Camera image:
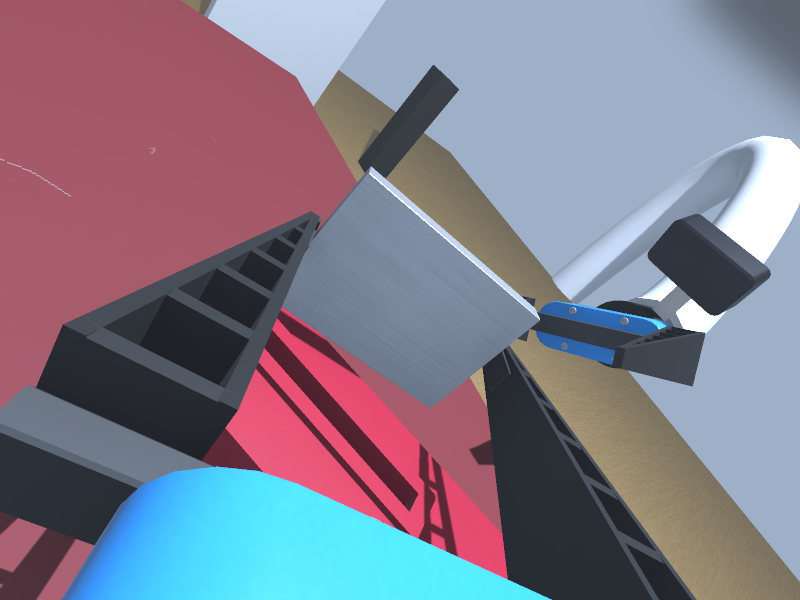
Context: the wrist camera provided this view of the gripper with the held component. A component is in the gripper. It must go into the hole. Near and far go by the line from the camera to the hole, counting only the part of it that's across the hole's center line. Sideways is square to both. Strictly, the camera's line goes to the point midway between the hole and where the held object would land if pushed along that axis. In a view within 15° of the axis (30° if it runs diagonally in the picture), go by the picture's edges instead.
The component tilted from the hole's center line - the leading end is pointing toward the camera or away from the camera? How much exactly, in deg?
Toward, 1 degree

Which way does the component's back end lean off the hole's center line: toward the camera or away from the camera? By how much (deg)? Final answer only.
Away, 1 degree

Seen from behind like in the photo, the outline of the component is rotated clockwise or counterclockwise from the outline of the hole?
counterclockwise

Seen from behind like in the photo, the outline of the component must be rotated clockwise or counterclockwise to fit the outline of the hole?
clockwise

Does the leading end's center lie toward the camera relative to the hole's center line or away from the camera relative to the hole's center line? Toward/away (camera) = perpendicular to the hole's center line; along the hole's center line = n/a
Away

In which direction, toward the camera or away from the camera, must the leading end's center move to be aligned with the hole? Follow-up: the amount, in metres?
Toward, 0.0252 m

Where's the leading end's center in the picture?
[355, 350]

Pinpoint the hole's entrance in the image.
[331, 409]

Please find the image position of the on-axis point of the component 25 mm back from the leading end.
[403, 303]

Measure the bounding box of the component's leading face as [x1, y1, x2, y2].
[265, 285, 430, 408]

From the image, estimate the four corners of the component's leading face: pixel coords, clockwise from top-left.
[271, 285], [429, 395], [430, 408], [265, 296]

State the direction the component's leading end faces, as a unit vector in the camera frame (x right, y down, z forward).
[-0.66, 0.65, 0.39]

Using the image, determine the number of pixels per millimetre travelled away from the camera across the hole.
2.3

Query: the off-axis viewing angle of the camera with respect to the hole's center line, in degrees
50 degrees

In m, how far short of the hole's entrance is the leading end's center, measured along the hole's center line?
0.0037 m

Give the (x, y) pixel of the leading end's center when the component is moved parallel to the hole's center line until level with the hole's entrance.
[348, 356]

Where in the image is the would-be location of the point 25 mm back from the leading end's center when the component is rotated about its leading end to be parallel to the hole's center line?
[402, 303]

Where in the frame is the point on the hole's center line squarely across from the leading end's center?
[339, 402]

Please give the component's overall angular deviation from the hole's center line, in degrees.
2 degrees
